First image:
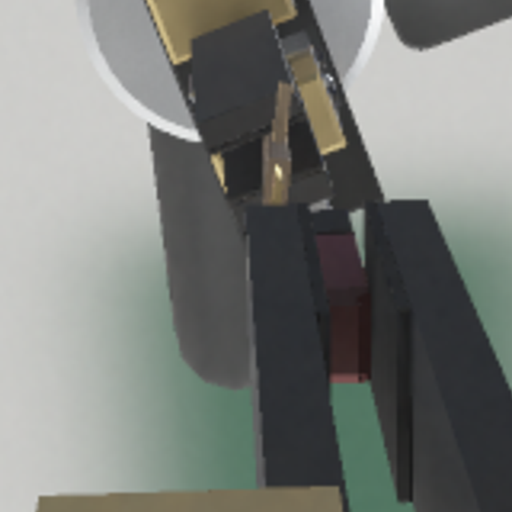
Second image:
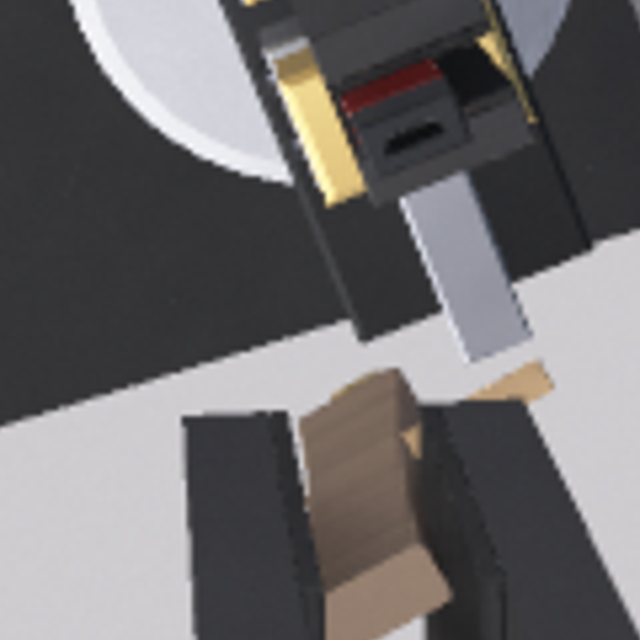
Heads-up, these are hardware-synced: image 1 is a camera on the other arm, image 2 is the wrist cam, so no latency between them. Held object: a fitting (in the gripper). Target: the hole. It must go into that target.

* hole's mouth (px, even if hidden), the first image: (324, 250)
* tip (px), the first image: (277, 194)
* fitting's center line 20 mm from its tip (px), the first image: (276, 161)
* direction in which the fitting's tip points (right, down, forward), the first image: [-0.02, 0.22, -0.98]
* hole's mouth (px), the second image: (414, 135)
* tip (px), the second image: (357, 389)
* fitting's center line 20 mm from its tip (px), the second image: (364, 480)
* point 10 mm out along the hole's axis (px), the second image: (426, 157)
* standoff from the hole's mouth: 54.7 mm
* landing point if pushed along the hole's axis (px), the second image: (308, 214)
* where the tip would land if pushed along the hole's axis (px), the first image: (299, 350)
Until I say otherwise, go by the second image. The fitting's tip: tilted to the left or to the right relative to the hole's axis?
right
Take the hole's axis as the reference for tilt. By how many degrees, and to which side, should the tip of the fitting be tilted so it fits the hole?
3° to the left
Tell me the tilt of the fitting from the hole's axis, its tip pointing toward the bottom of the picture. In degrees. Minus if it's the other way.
0
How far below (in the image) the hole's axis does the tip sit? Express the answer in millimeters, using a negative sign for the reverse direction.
6.2
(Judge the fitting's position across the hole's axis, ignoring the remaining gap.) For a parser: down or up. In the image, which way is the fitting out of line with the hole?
down
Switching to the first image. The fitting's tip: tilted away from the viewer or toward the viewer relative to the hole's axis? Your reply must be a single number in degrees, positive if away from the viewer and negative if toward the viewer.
-3
